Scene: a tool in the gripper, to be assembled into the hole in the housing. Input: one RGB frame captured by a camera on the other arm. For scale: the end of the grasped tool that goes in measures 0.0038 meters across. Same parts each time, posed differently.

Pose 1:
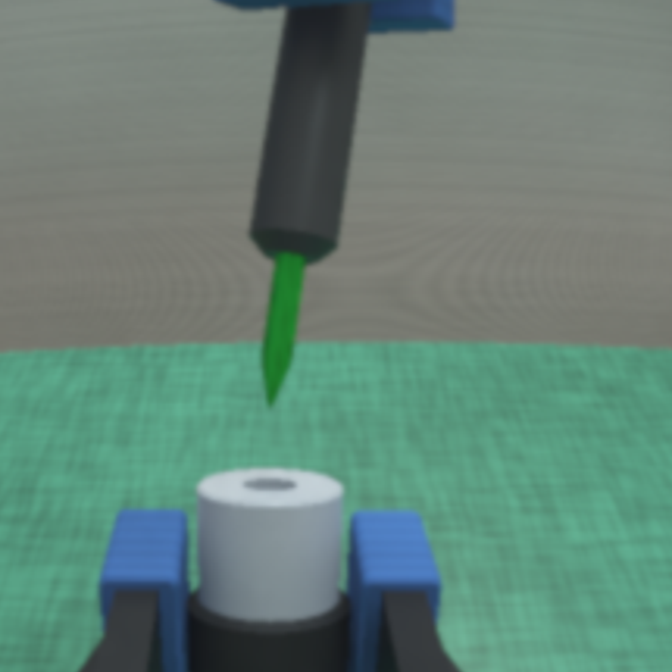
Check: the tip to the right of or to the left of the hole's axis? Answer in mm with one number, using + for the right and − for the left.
0

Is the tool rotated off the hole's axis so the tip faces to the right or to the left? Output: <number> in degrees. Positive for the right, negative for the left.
-6.9

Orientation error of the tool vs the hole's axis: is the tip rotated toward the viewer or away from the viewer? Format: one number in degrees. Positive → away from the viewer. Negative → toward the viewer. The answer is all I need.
-14.1
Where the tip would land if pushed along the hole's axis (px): [268, 480]

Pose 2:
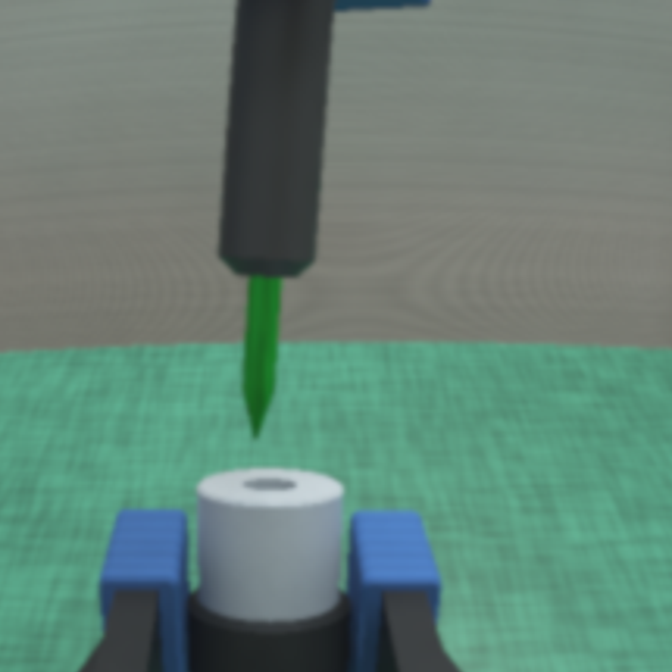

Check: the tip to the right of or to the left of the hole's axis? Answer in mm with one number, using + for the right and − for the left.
-2

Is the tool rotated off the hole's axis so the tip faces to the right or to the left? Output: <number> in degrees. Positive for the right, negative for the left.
-2.6

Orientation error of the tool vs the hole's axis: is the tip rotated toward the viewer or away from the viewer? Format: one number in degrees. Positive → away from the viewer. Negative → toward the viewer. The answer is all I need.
-0.7
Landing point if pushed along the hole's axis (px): [254, 491]

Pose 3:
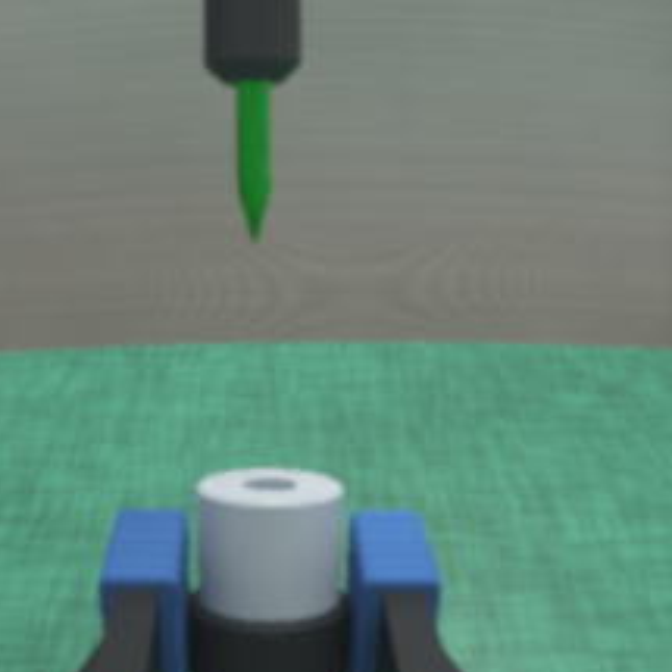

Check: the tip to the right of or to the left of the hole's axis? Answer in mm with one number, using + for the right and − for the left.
-2

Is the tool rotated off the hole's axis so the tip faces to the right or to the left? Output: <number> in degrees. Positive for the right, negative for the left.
2.0

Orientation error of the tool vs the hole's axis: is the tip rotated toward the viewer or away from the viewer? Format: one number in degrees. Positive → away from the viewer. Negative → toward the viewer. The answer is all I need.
0.8
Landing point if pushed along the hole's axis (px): [251, 484]

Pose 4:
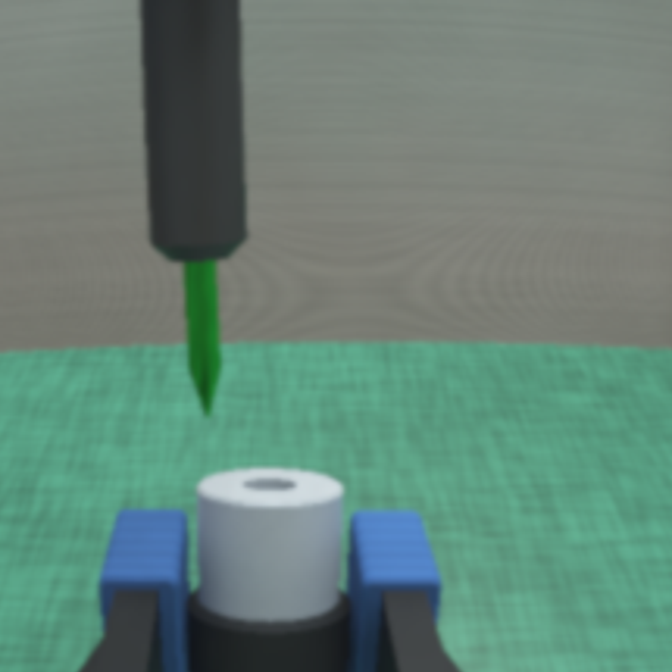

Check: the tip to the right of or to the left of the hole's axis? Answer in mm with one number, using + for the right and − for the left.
-7

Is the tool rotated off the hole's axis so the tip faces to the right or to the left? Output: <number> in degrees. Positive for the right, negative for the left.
3.0

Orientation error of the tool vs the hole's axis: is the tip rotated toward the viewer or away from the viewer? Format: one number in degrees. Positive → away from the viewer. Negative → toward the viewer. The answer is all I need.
5.3
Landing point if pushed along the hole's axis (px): [207, 485]
